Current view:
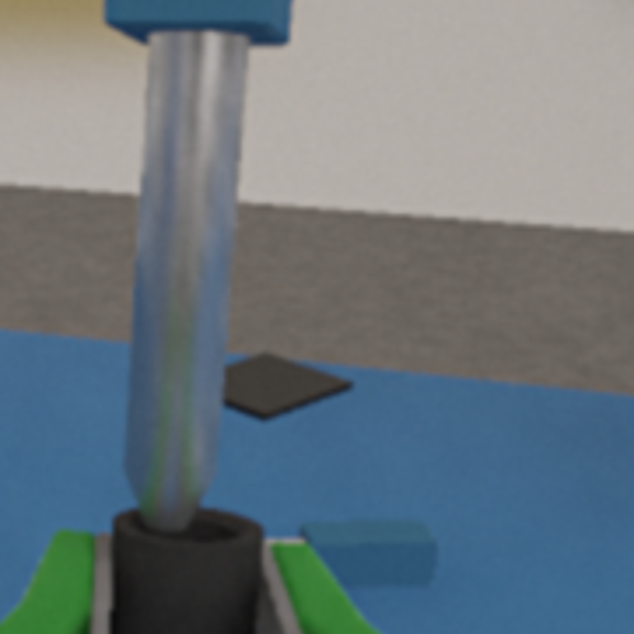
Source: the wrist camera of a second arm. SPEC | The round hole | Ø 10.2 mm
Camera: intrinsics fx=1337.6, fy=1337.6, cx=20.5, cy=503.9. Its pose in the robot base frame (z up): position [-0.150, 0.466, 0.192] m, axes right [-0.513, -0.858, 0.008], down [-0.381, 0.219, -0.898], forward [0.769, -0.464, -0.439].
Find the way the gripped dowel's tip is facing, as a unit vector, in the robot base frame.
[-0.17, 0.14, -0.97]
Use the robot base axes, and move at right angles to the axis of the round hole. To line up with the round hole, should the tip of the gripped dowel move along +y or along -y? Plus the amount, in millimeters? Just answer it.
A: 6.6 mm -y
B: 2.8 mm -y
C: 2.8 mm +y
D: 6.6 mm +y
B
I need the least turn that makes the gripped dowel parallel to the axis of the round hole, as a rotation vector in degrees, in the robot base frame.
[-1, -2, 0]
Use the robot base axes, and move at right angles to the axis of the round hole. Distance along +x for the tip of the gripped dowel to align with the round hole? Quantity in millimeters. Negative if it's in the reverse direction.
0.0
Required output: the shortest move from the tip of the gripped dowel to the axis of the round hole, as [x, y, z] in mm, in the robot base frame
[0.0, -2.8, -0.3]
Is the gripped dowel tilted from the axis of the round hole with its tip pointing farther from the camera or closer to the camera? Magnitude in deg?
2.0 degrees closer
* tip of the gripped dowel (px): (165, 525)
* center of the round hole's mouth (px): (188, 524)
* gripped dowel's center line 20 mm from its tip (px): (179, 320)
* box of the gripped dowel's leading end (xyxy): [144, 520, 186, 530]
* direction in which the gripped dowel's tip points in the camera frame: [-0.04, 0.97, 0.23]
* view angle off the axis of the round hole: 74.3 degrees
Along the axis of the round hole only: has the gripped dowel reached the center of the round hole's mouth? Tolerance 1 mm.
yes
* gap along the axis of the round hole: 0.2 mm
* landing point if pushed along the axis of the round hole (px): (165, 527)
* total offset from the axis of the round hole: 2.8 mm
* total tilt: 2.0 degrees
